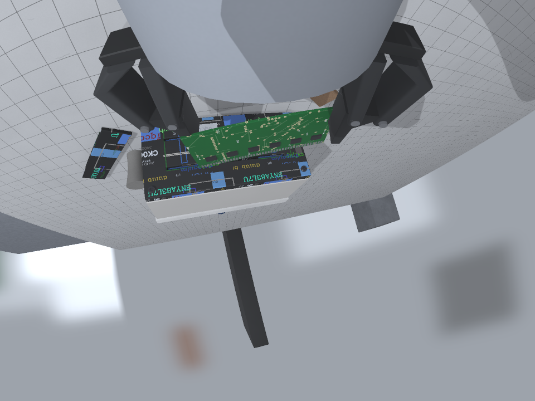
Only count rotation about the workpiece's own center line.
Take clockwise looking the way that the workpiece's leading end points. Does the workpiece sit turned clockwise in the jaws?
no
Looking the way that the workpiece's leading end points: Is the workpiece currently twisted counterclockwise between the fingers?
yes
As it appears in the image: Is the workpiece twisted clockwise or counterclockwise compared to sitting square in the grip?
counterclockwise
